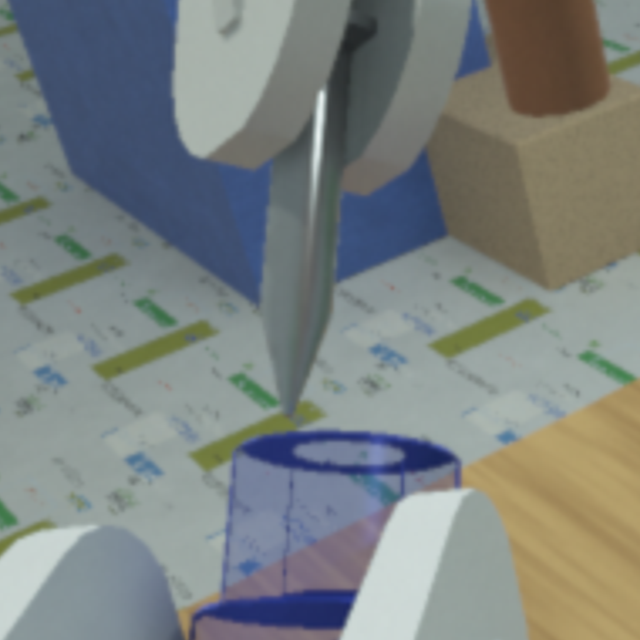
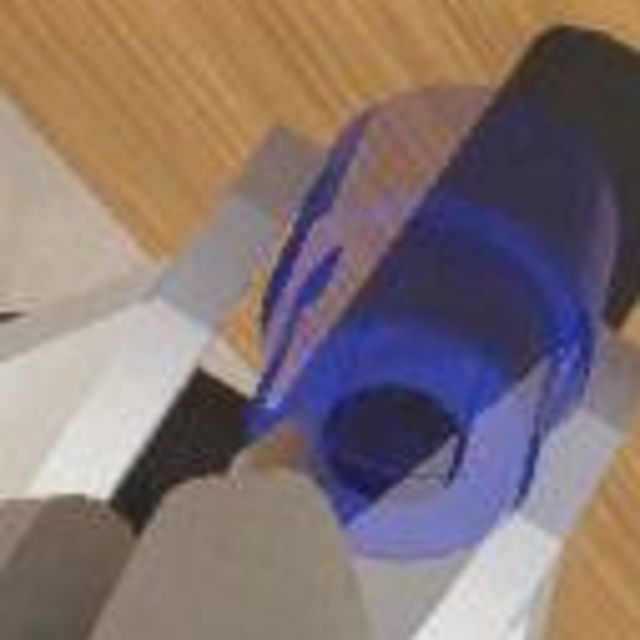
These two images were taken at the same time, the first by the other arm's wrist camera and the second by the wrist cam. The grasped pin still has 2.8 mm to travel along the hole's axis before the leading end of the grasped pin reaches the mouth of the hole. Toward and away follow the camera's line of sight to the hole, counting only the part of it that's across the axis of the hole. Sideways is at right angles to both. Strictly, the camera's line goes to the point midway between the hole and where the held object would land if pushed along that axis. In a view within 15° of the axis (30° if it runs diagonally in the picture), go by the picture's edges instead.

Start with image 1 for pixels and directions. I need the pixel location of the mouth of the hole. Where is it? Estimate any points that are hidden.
[349, 453]
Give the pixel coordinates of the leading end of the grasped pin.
[288, 415]
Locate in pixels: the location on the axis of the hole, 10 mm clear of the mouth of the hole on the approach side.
[360, 298]
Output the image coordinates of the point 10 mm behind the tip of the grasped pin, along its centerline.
[300, 263]
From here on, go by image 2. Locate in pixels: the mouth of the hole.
[392, 445]
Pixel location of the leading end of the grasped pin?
[310, 408]
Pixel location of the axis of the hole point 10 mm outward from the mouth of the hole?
[353, 564]
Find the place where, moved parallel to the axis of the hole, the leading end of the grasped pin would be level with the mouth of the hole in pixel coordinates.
[322, 377]
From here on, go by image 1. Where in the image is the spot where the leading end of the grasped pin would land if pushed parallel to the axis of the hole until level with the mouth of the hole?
[284, 460]
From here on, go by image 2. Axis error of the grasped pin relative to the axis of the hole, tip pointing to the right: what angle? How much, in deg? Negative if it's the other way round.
0.0
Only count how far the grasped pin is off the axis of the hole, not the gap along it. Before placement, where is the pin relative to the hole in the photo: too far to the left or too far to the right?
It's too far to the left.
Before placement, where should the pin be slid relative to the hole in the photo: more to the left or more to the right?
It should be slid more to the right.
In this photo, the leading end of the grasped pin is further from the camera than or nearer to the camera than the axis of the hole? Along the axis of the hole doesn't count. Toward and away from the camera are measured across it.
Nearer
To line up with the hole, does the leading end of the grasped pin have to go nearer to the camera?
No
